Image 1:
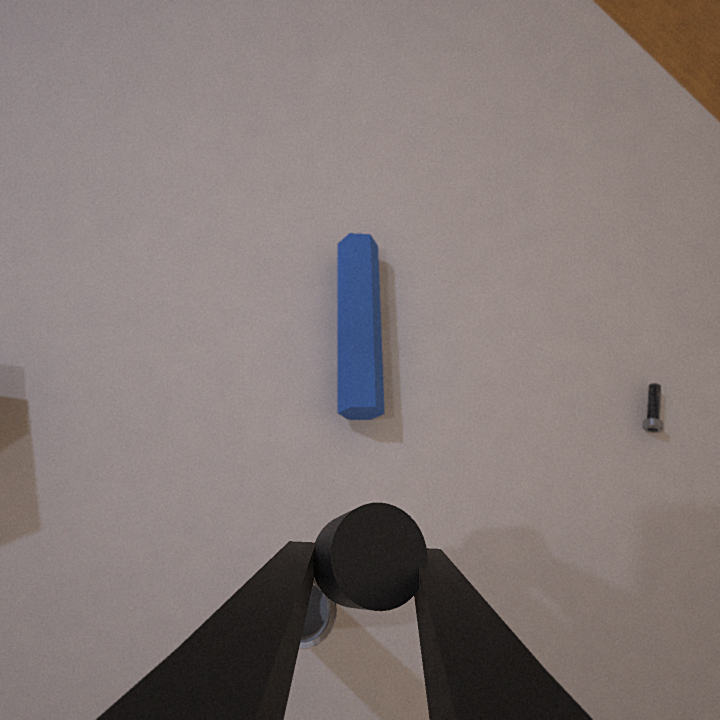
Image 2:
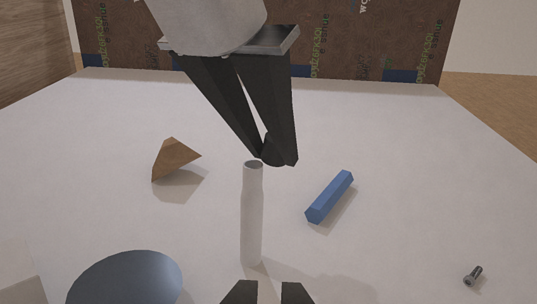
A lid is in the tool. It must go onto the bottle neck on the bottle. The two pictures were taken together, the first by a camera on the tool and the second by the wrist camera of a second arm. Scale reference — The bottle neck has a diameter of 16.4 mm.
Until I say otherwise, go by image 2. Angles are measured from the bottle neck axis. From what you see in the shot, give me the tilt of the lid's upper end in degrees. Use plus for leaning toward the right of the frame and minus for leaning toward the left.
8°
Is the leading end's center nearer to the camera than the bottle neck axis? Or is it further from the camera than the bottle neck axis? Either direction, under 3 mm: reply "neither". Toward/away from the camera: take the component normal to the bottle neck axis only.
Further
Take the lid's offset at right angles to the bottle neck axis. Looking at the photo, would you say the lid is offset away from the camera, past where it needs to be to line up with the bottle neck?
Yes
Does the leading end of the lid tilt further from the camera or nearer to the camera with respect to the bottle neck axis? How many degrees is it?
Further, 6 degrees
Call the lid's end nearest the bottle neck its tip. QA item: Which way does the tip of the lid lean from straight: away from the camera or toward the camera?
The tip leans 6° away from the camera.
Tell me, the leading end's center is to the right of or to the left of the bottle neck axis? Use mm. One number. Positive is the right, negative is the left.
16.5
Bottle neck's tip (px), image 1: (303, 611)
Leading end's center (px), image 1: (354, 559)
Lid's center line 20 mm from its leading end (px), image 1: (379, 554)
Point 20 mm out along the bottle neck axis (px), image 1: (304, 614)
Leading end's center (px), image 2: (273, 159)
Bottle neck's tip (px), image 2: (252, 164)
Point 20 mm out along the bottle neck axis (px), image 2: (253, 141)
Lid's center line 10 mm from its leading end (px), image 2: (276, 148)
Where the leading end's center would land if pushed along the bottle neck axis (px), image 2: (273, 162)
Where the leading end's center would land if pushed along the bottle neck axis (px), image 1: (353, 560)
